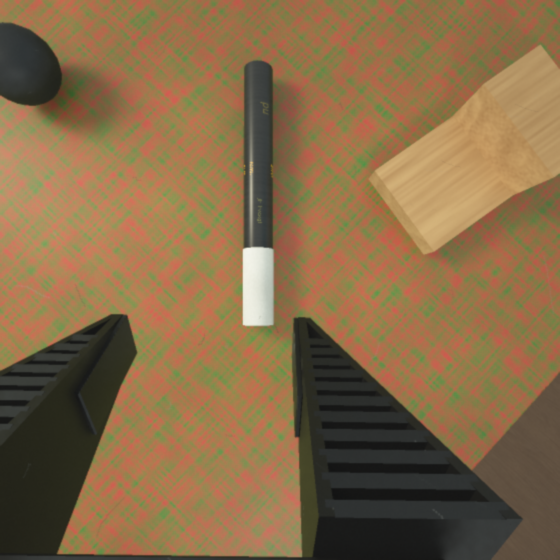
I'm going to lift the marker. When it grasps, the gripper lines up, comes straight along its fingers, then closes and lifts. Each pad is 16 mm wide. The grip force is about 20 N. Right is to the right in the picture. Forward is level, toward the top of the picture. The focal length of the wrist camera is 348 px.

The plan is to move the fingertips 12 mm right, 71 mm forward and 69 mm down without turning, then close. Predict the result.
It's held firmly, and lifts cleanly.
